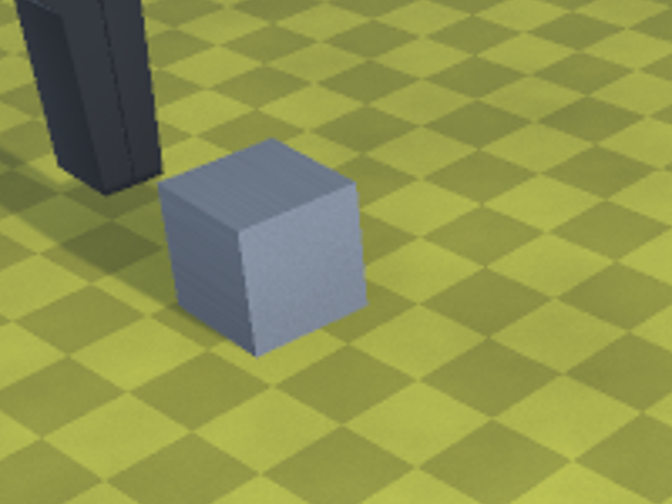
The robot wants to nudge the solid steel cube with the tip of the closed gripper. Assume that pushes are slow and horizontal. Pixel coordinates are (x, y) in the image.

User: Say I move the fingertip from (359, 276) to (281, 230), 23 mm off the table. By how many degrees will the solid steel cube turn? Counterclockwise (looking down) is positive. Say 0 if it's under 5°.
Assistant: 0
